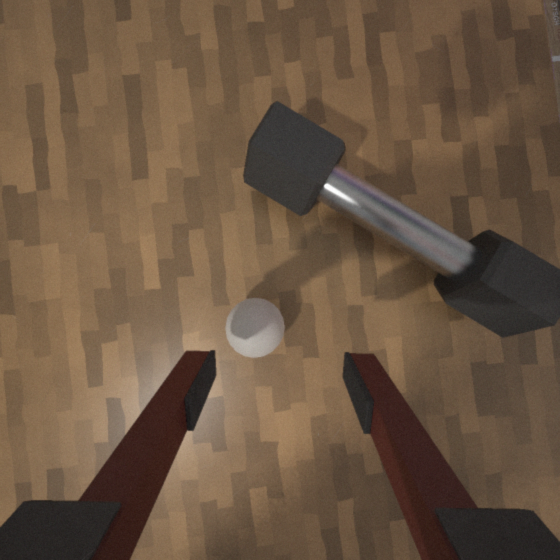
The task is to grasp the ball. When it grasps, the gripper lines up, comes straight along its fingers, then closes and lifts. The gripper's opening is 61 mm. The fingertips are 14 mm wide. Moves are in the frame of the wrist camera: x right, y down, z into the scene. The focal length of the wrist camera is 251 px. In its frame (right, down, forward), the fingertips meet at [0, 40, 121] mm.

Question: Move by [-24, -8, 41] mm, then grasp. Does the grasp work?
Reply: Yes

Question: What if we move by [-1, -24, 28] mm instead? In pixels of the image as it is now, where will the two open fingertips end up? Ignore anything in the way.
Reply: [226, 307] and [328, 308]

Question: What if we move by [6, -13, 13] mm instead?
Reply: [233, 330] and [347, 332]

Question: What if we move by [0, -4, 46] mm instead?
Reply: [233, 334] and [325, 335]

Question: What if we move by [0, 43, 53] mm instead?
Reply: [235, 399] and [323, 401]

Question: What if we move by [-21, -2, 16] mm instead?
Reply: [184, 349] and [296, 350]

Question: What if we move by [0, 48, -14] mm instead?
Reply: [207, 485] and [351, 488]

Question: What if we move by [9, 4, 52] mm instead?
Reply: [248, 342] and [337, 344]

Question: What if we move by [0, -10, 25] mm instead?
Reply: [227, 331] and [332, 333]
